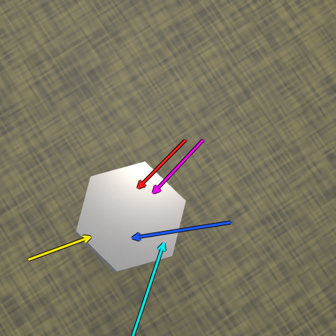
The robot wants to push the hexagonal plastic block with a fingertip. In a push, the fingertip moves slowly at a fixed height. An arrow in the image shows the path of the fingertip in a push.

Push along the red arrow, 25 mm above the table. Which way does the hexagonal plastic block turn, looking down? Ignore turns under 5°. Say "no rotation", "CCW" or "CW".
CCW
